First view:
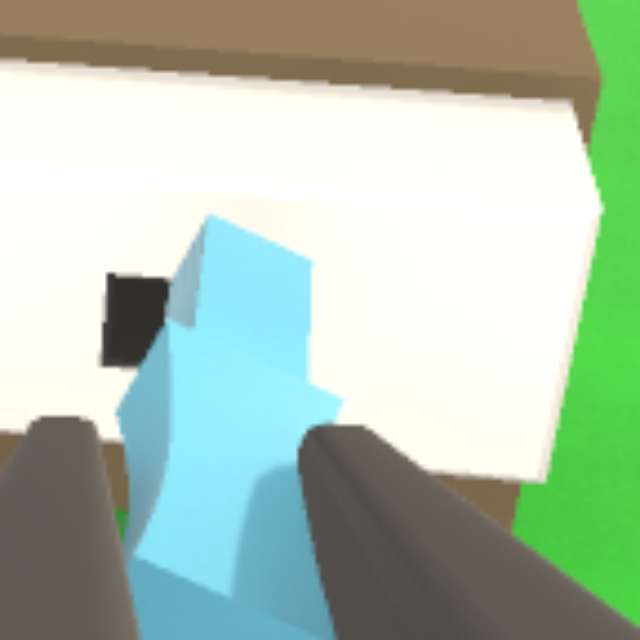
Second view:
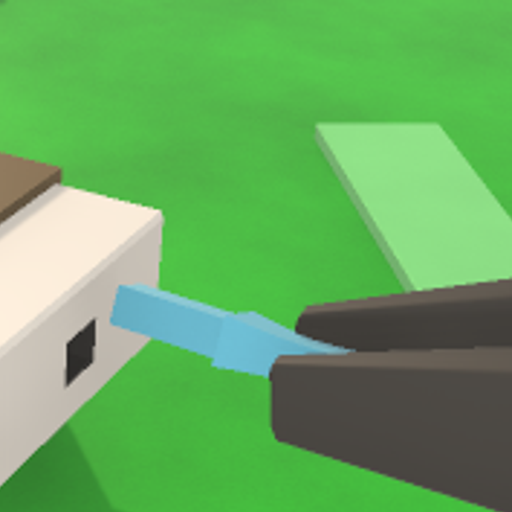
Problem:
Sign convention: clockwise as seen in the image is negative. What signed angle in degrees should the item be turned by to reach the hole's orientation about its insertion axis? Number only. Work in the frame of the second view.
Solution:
21
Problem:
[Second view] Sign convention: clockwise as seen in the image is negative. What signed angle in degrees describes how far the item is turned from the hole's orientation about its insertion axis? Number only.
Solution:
-21
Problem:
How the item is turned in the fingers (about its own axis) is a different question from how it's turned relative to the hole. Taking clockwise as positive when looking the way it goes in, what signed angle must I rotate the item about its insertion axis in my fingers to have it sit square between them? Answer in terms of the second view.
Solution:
-21°
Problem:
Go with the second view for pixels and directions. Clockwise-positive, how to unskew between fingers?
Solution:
-21°
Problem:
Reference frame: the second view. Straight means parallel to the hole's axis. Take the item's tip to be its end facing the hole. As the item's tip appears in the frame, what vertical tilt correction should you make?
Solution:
Tip tilted down
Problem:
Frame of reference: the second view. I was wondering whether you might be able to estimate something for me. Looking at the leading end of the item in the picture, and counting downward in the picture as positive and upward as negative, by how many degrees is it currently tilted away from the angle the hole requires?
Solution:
-2°
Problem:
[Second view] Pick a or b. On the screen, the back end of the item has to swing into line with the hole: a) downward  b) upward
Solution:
b
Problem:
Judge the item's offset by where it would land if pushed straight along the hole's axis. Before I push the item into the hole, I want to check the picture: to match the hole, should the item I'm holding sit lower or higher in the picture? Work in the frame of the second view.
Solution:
lower
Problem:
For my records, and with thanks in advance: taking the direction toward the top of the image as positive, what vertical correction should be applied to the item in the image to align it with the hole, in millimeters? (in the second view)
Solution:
-9.2 mm
